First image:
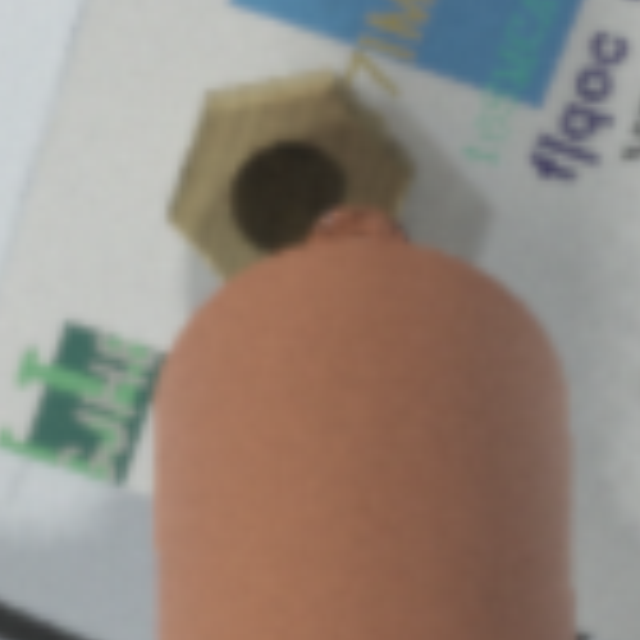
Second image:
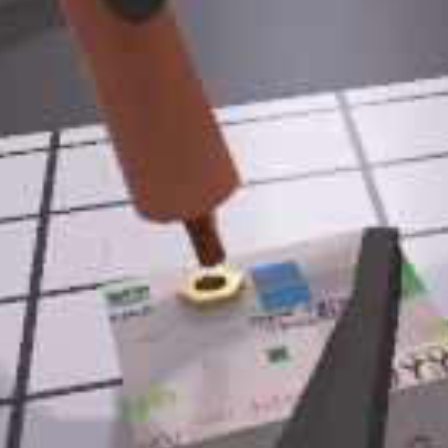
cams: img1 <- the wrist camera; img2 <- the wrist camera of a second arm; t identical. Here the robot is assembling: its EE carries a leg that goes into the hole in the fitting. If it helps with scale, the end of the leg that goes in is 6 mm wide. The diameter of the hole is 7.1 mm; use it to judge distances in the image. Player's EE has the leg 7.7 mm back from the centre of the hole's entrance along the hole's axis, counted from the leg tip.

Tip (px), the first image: (358, 250)
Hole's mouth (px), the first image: (290, 199)
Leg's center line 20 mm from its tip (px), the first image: (362, 447)
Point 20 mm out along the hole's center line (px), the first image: (284, 329)
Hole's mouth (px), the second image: (210, 283)
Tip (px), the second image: (213, 259)
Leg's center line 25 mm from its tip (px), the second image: (175, 160)
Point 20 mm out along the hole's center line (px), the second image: (195, 201)
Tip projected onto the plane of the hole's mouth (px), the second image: (218, 290)
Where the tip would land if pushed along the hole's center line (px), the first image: (358, 203)
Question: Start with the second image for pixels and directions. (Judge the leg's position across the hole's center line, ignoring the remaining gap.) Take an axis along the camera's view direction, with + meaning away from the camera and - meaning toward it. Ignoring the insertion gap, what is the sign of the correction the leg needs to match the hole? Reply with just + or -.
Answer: +
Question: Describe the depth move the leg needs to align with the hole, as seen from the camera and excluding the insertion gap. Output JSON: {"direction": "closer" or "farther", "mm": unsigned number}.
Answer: {"direction": "farther", "mm": 3.7}
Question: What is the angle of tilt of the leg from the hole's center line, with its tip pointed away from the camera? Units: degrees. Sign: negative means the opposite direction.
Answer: +4
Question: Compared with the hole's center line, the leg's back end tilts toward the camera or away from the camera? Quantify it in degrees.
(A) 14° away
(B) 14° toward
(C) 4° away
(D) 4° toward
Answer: D
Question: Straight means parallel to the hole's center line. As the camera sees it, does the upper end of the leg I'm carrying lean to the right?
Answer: No
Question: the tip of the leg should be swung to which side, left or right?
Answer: left
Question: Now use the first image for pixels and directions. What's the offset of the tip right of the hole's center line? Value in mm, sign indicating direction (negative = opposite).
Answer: +4.0
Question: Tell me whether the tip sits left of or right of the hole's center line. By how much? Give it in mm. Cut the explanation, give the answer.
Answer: Right, 4.0 mm
